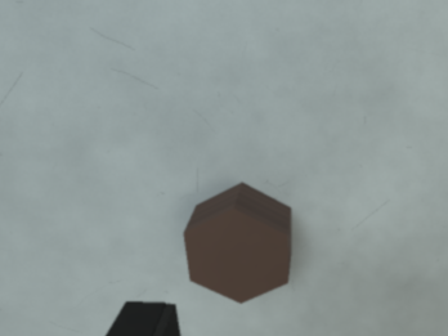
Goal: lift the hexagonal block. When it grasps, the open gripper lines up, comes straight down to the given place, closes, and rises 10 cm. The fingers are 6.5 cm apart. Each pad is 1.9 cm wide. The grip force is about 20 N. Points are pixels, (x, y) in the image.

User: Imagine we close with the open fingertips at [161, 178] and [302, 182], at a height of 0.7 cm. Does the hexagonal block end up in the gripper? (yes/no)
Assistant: no
